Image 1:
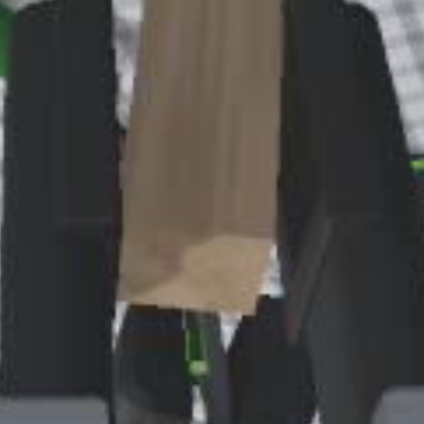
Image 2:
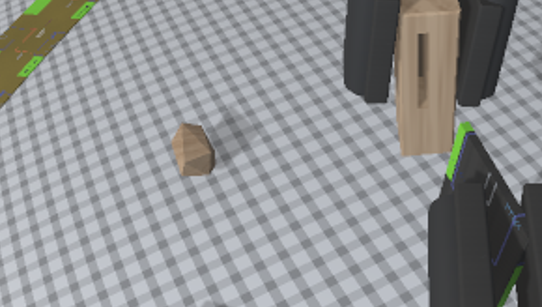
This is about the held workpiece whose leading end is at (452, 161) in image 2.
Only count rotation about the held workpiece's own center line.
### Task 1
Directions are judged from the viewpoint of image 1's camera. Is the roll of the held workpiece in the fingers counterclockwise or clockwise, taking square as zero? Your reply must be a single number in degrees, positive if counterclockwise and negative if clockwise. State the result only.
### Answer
+11
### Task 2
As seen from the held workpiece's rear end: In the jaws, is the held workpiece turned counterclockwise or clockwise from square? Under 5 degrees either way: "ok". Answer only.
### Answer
clockwise
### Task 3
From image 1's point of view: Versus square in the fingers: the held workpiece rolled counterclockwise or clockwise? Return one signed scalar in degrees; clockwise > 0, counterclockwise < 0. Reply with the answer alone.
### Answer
-11
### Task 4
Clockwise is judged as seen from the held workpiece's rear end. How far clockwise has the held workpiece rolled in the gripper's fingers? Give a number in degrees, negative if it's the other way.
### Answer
+11
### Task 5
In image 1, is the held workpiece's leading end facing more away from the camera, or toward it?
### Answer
toward
